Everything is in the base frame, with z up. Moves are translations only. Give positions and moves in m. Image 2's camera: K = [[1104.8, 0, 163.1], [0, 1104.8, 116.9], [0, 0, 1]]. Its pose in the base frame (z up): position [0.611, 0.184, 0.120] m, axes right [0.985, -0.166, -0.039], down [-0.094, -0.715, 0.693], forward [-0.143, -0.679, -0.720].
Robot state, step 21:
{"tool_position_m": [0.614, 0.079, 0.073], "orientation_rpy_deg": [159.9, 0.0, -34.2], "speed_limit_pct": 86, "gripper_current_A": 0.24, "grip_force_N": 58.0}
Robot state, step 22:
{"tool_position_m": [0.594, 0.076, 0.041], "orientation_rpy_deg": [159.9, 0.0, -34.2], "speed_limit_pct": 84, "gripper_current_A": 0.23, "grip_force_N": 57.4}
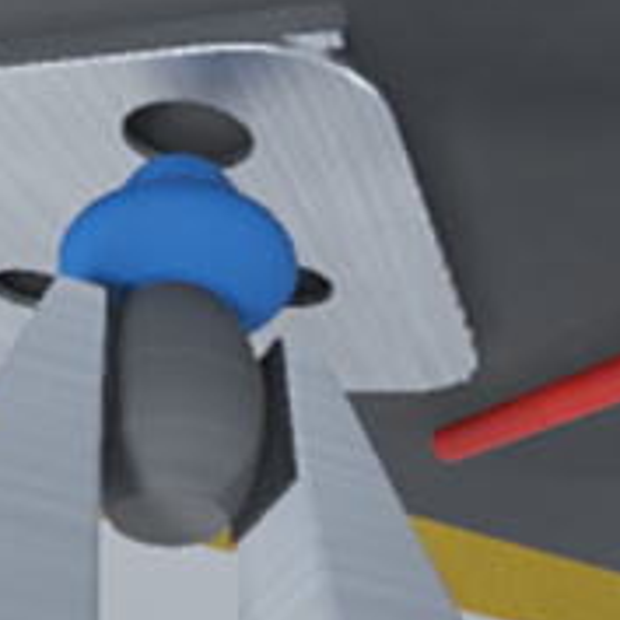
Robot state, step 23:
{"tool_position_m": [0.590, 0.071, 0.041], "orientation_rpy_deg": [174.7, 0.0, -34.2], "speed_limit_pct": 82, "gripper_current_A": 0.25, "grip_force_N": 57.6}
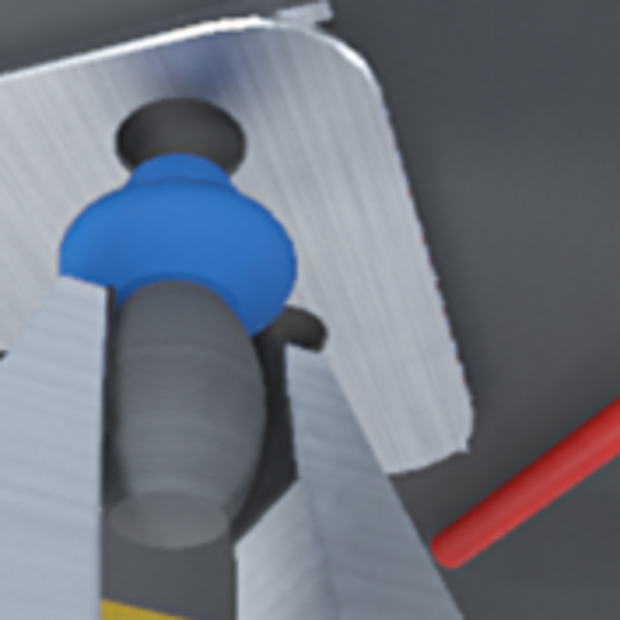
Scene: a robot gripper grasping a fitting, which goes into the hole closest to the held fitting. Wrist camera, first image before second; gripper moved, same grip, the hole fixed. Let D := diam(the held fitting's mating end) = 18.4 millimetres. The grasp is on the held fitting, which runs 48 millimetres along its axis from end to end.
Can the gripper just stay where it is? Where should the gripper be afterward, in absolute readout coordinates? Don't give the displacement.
[0.590, 0.071, 0.041]
